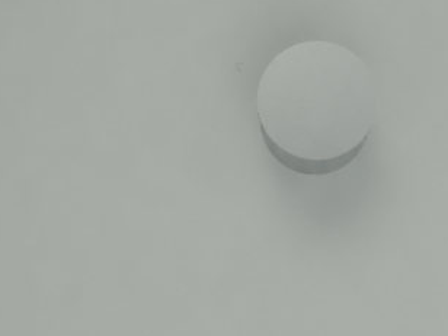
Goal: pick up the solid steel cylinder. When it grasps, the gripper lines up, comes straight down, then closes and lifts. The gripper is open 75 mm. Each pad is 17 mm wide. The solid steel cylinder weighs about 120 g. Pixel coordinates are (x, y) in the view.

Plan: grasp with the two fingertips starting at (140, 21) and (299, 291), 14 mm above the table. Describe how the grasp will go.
The fingers miss it, and close on air.
